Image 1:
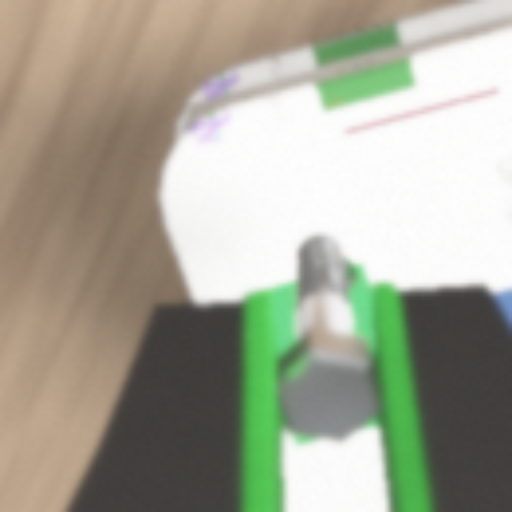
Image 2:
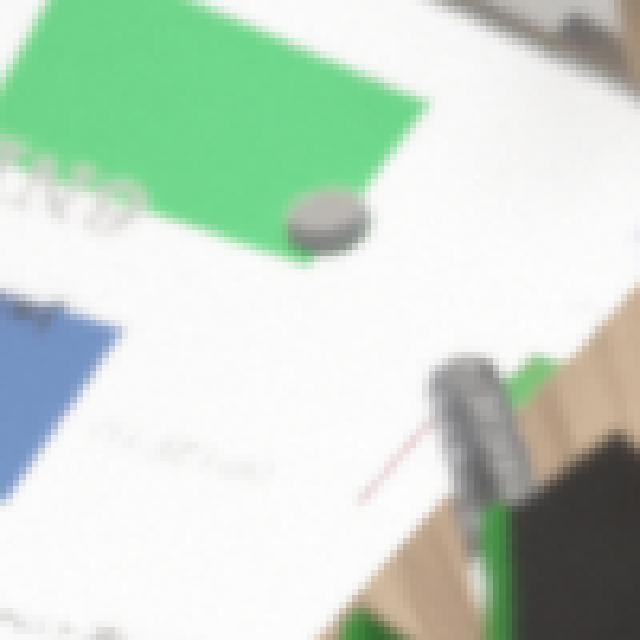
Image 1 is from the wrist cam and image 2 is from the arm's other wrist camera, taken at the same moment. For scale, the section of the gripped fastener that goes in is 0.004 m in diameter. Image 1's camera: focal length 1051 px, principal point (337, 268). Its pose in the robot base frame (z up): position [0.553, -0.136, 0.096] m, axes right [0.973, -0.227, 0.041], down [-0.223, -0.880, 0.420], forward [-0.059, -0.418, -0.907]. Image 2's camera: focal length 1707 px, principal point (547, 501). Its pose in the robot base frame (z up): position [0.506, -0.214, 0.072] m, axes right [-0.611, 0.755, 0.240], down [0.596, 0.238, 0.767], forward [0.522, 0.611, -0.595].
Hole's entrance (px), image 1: (333, 275)
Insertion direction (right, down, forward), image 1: [-0.04, -0.42, 0.91]

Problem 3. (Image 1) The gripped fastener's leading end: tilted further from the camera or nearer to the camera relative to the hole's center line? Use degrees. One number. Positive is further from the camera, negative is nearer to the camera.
0
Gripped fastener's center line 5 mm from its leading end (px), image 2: (484, 458)
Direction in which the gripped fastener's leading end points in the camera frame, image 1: [-0.04, -0.42, 0.91]

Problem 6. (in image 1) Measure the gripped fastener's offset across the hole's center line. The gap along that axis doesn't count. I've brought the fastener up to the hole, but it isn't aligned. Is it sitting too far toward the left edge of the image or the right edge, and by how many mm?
The left edge, 1.0 mm

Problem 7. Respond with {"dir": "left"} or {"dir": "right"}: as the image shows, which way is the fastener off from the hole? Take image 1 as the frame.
{"dir": "left"}
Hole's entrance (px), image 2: (330, 224)
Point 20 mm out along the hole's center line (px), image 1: (343, 394)
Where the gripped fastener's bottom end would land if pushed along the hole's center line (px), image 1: (317, 216)
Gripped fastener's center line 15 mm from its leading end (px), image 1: (325, 345)
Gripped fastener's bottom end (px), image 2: (461, 377)
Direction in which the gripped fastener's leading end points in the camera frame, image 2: [-0.24, -0.77, 0.60]
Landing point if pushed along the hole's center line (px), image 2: (428, 263)
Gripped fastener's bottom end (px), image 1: (319, 253)

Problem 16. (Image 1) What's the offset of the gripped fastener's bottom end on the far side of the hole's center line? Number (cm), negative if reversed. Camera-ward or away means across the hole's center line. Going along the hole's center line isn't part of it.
-0.57

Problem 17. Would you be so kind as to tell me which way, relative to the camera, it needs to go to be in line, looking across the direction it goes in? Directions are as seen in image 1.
Away from the camera
